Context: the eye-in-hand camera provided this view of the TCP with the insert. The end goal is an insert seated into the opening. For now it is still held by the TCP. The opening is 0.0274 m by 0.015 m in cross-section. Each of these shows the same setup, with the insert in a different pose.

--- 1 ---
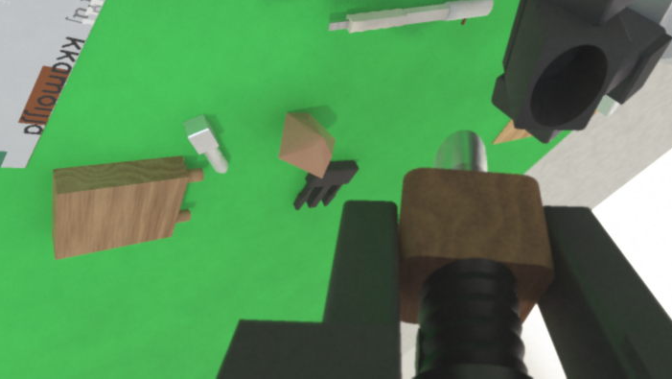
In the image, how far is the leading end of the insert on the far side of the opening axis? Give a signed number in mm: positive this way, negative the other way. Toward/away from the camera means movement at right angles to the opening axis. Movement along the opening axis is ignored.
16.5
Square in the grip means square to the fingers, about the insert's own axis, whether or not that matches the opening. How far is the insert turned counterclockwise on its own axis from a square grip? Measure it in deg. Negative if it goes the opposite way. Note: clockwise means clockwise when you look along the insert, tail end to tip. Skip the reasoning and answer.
-1
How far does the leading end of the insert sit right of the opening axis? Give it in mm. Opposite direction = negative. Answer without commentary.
-27.6

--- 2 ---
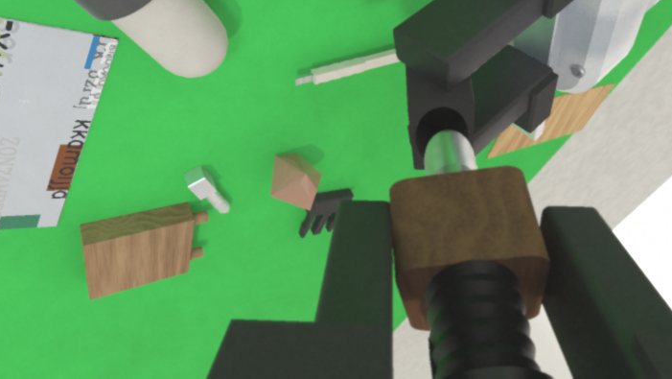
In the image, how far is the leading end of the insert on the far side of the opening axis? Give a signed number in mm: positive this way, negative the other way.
-5.3
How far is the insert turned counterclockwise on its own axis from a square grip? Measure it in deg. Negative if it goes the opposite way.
10
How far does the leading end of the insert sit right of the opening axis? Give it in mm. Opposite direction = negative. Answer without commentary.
1.3

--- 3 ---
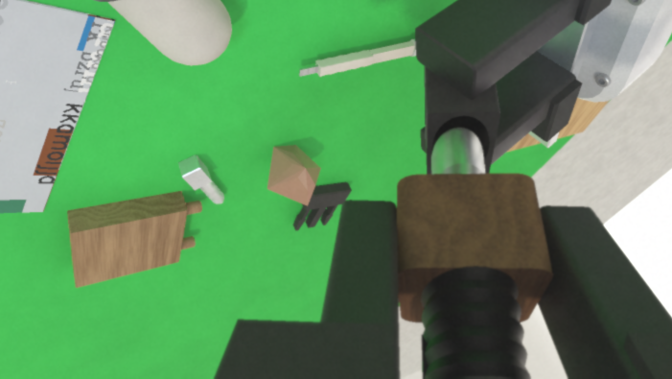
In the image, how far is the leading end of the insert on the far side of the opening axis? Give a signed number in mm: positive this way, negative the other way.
-1.6
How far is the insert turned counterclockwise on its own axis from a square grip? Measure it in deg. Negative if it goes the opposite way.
4
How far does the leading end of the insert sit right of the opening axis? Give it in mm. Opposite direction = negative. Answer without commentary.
-1.2

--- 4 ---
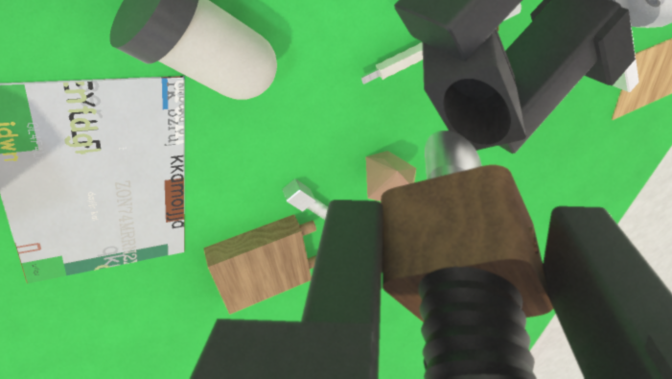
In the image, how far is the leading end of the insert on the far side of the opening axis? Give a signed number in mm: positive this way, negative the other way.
9.7
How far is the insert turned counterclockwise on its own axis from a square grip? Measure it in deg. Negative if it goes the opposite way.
25
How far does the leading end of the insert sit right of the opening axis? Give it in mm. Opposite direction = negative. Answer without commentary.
-7.2

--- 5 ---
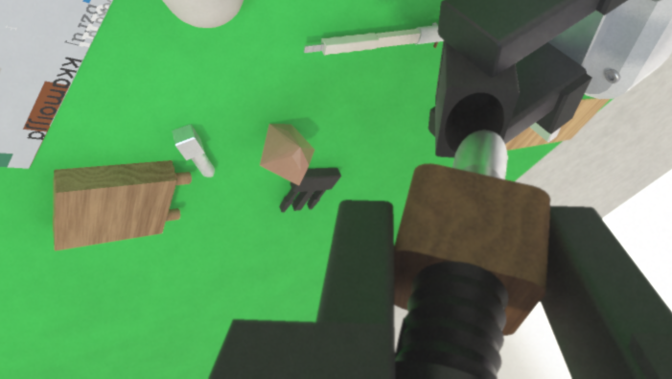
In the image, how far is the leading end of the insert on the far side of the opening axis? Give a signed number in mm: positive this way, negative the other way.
2.6
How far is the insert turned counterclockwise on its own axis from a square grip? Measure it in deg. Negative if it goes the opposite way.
0
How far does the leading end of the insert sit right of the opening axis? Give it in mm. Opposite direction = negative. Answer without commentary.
1.2

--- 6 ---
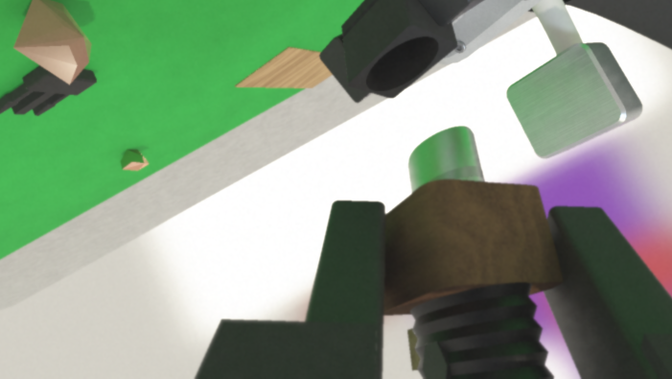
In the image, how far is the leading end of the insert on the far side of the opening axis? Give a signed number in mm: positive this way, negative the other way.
-1.4
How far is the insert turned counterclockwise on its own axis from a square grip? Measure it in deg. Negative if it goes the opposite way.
-24
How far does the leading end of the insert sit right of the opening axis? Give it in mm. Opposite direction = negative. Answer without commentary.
5.5

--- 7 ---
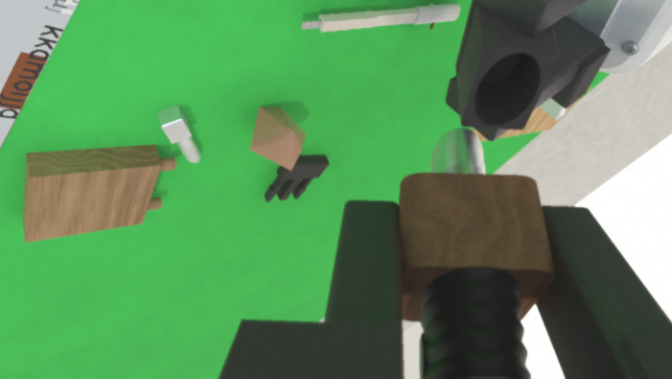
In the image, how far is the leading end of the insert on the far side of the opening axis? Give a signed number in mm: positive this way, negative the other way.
9.2
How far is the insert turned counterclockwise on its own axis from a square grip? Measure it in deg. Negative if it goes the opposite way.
0
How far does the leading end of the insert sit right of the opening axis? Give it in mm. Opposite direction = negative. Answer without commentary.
-14.5

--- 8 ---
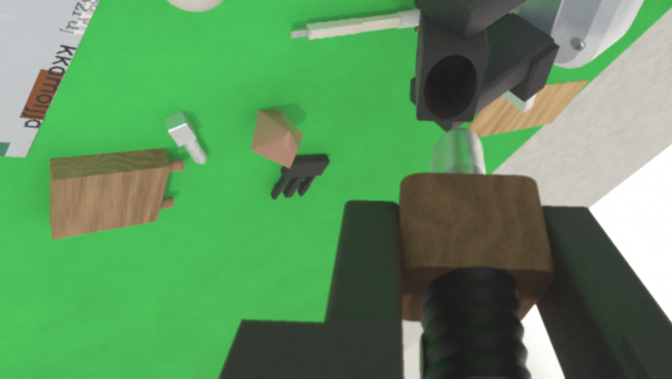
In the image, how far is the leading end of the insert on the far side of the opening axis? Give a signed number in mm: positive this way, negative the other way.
0.0
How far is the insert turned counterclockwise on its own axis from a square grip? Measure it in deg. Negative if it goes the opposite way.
0
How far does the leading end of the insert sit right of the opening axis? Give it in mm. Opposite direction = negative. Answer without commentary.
0.0
